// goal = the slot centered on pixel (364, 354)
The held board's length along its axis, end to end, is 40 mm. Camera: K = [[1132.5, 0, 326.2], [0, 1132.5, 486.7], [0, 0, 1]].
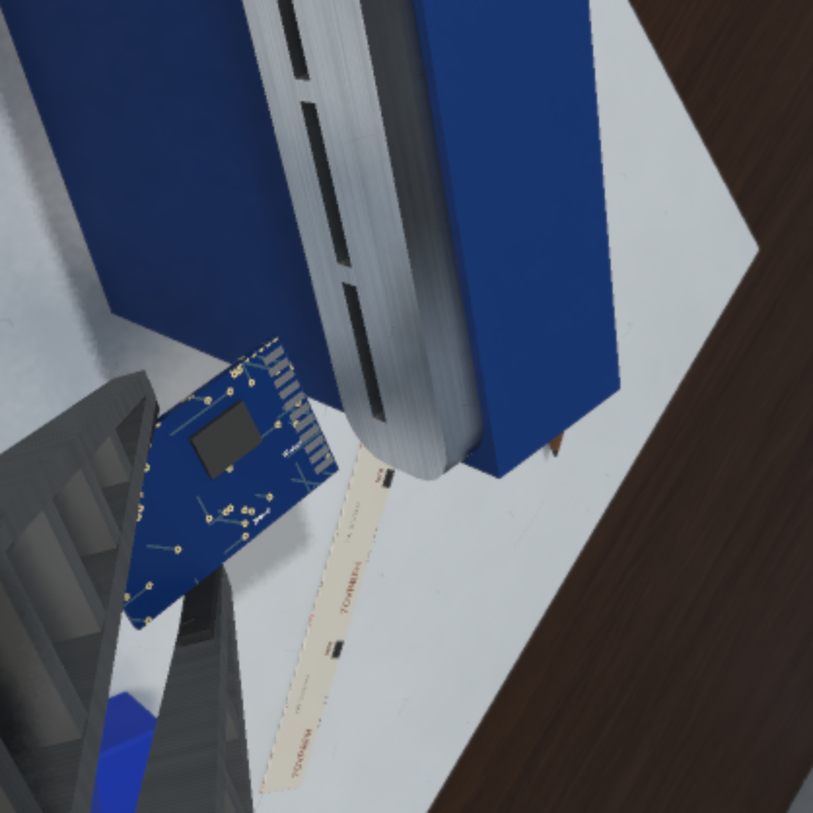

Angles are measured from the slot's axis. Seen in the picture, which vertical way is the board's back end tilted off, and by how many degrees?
Down, 5°

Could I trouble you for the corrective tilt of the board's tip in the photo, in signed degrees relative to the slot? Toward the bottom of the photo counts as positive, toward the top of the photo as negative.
+5°

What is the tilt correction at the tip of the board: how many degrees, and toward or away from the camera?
4° away from the camera

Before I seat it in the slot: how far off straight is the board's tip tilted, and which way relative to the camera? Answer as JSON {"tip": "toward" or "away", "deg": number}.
{"tip": "toward", "deg": 4}

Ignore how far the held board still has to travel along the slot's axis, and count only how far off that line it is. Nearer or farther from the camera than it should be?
nearer

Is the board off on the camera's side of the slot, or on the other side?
the camera's side

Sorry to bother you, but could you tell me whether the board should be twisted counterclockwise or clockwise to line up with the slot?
Clockwise
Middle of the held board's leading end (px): (307, 403)
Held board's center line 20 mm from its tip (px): (206, 481)
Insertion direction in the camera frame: [0.74, -0.51, 0.44]

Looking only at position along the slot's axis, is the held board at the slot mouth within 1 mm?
No
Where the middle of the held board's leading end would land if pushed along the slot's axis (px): (408, 340)
